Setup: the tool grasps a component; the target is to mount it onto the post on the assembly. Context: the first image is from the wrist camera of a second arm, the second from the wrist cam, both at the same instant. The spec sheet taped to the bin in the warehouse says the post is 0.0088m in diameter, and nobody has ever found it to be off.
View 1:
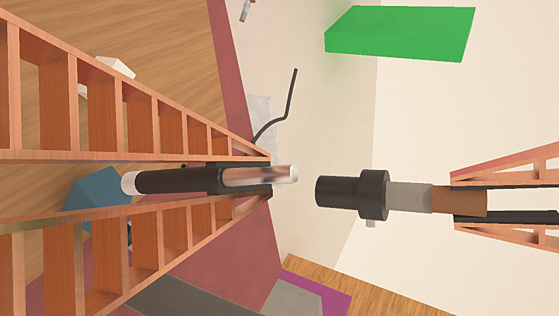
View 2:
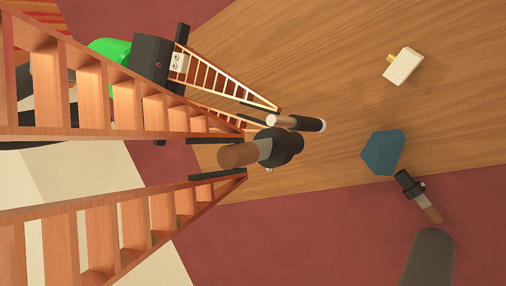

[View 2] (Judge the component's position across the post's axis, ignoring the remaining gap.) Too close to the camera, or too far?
Too close.
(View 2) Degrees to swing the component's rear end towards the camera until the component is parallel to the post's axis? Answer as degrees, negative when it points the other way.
2.4
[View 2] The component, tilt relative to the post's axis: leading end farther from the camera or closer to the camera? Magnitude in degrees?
2.4° closer
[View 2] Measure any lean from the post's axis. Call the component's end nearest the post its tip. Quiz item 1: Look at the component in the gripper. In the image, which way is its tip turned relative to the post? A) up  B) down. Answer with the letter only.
A
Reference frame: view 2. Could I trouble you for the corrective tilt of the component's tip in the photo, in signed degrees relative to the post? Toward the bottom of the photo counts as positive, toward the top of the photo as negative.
+5.1°
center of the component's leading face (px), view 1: (320, 191)
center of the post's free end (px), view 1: (295, 173)
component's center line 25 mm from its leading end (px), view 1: (371, 194)
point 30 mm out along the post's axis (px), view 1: (363, 169)
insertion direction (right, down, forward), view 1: [-0.90, 0.08, 0.43]
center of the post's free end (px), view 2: (270, 120)
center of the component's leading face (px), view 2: (293, 142)
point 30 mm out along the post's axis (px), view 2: (247, 117)
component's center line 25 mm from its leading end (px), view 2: (274, 147)
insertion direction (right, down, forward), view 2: [0.52, -0.01, 0.86]
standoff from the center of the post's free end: 0.0032 m
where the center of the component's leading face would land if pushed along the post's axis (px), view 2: (295, 142)
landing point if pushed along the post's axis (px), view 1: (314, 191)
